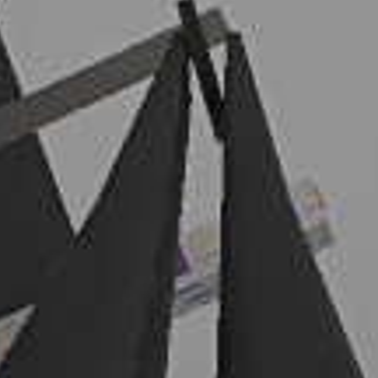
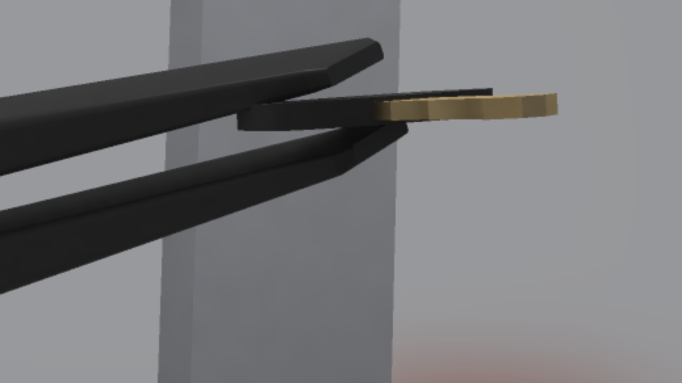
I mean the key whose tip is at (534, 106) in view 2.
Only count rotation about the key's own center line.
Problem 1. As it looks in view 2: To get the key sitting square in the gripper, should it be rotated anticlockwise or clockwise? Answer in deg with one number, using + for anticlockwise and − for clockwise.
16
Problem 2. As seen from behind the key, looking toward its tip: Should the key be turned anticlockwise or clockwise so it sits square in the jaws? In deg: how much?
Clockwise, 16°
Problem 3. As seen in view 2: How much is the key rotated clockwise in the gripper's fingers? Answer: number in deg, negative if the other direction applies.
16
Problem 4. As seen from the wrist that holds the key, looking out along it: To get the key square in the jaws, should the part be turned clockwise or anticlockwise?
Clockwise
